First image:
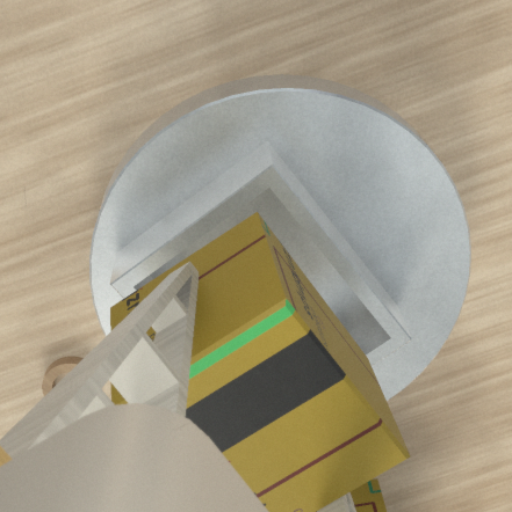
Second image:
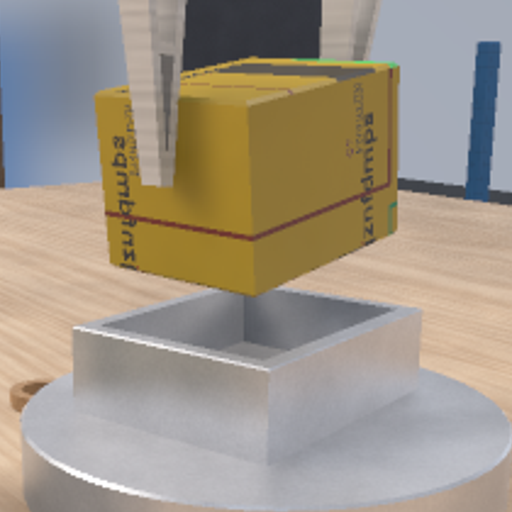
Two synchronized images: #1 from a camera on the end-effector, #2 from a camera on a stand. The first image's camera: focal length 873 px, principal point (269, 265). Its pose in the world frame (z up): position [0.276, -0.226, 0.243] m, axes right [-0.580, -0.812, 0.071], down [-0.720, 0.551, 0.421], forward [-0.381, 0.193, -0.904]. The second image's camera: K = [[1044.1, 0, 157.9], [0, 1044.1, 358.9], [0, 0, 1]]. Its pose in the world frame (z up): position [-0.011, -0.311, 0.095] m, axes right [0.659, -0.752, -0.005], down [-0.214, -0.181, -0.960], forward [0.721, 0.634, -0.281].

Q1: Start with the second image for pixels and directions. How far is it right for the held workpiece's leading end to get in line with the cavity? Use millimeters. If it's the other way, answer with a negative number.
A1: -0.5
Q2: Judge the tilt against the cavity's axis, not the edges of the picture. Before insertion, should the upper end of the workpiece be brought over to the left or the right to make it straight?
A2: right
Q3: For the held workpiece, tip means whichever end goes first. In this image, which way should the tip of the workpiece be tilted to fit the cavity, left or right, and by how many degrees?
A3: Left, 3 degrees
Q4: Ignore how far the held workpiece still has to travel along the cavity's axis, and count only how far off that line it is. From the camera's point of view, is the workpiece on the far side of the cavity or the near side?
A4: The far side
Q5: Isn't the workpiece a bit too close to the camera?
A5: No
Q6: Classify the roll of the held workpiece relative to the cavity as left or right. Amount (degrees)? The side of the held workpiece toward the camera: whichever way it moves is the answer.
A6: left, 4°
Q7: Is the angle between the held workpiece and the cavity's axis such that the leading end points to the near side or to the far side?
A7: far side
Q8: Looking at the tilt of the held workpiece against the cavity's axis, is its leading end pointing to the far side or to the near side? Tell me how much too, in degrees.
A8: far side, 7°
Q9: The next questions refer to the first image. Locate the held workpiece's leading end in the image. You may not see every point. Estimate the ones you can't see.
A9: (244, 331)
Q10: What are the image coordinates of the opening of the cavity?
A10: (265, 313)
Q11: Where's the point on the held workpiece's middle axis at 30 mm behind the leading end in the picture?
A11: (262, 408)
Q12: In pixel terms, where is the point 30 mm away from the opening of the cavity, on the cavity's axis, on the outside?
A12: (274, 373)
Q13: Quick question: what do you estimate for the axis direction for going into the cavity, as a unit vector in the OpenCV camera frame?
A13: [-0.07, -0.42, 0.90]
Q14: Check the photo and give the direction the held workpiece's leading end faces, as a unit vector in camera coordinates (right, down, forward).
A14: [-0.16, -0.50, 0.85]
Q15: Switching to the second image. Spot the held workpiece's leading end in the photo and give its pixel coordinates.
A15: (255, 250)
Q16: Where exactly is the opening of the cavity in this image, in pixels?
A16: (252, 317)
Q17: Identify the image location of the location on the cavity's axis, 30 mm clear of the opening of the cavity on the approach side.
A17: (255, 185)
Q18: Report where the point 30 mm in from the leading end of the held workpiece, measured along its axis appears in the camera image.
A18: (250, 120)
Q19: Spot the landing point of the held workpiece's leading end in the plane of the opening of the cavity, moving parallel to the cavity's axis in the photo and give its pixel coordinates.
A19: (254, 310)
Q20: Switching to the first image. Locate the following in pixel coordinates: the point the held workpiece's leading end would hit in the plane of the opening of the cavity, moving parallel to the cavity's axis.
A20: (242, 305)
